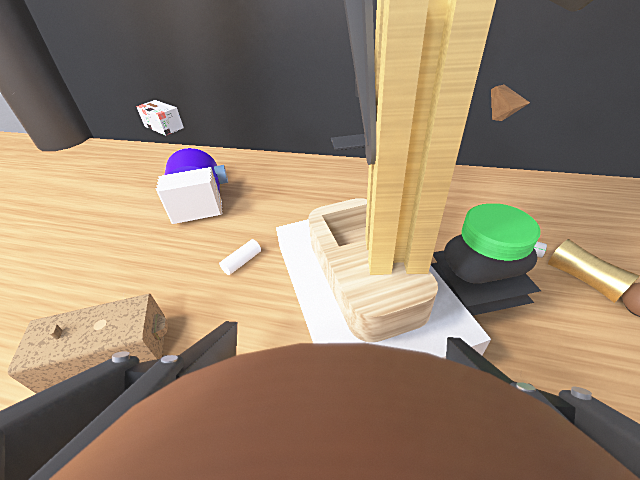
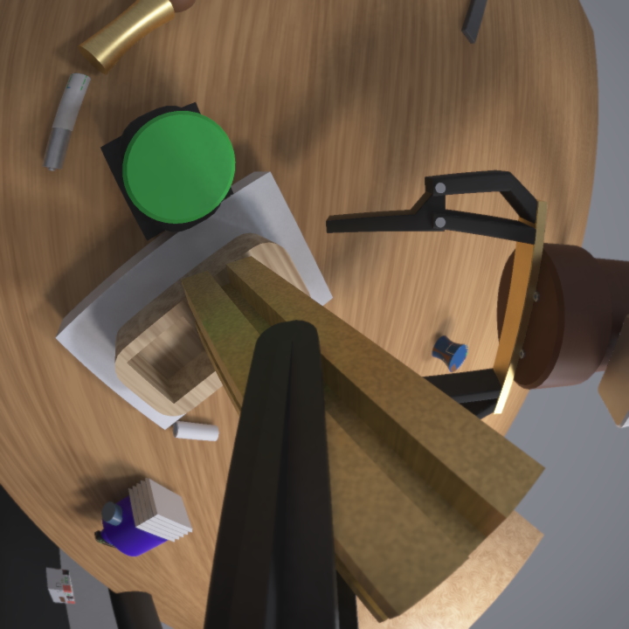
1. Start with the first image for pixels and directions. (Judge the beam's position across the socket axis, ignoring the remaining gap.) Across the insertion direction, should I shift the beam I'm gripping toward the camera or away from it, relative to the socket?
I should shift it away from the camera.
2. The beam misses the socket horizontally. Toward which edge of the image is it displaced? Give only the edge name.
right
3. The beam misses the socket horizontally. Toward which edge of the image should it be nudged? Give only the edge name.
left
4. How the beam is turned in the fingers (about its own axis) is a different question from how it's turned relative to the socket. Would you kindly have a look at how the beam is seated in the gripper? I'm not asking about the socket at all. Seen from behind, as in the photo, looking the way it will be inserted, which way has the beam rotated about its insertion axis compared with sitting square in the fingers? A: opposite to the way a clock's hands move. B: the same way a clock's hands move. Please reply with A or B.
B
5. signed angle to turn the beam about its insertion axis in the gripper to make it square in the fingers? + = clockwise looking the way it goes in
-5.3°
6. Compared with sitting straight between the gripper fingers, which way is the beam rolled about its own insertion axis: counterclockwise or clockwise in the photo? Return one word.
clockwise
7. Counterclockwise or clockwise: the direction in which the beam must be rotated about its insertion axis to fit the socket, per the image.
counterclockwise
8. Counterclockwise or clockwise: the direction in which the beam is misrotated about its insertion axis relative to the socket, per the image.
clockwise
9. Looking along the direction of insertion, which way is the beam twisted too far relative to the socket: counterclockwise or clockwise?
clockwise
